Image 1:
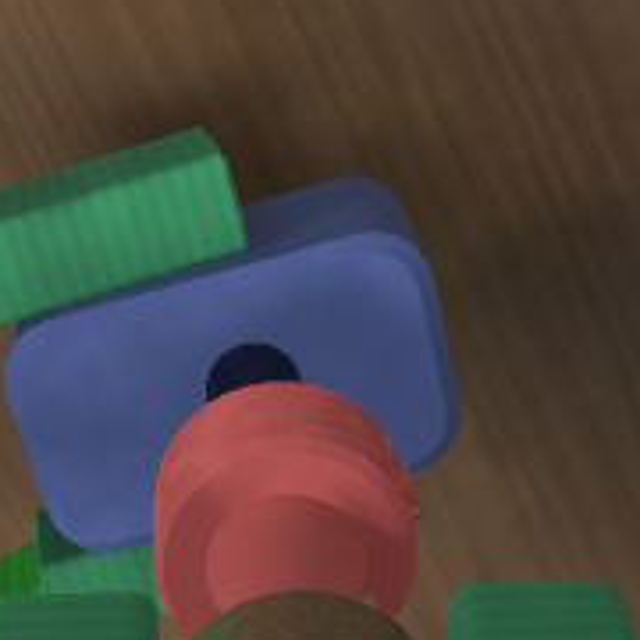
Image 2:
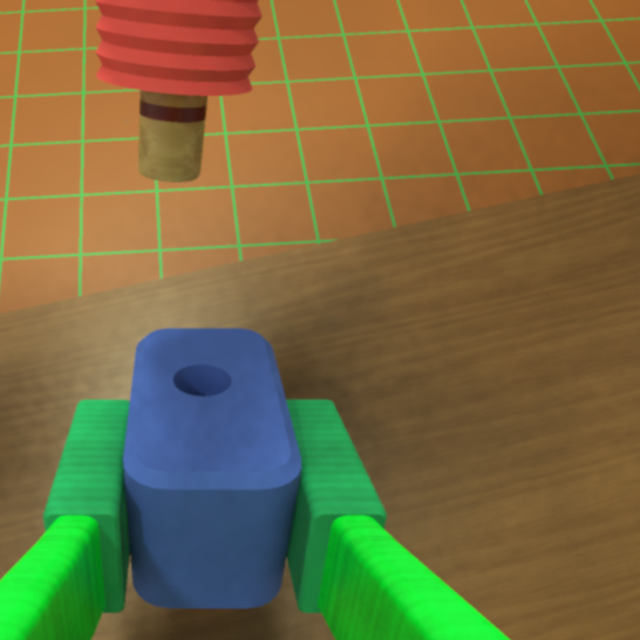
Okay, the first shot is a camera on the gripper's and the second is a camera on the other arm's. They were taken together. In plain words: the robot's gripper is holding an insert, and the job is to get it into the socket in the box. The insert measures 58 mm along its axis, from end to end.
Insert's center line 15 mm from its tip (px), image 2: [177, 32]
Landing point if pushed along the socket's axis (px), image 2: [170, 372]
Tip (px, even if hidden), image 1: [274, 442]
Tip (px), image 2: [169, 173]
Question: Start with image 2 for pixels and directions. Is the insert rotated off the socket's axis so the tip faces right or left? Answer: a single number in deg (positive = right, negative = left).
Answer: -4
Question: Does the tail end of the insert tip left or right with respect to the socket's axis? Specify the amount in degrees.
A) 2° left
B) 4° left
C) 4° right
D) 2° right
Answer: C
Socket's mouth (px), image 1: [254, 390]
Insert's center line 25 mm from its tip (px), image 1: [289, 598]
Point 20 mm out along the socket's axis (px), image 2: [206, 254]
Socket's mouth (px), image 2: [202, 379]
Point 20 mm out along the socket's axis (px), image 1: [260, 464]
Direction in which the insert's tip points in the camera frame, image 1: [-0.03, -0.55, 0.83]
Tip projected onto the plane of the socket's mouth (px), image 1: [263, 334]
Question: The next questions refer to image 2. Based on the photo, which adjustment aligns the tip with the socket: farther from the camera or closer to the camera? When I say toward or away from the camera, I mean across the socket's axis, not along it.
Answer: Closer
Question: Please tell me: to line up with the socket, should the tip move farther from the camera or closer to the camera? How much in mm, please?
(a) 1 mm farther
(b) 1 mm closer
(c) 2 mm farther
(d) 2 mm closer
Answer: d
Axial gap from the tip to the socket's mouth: 30 mm
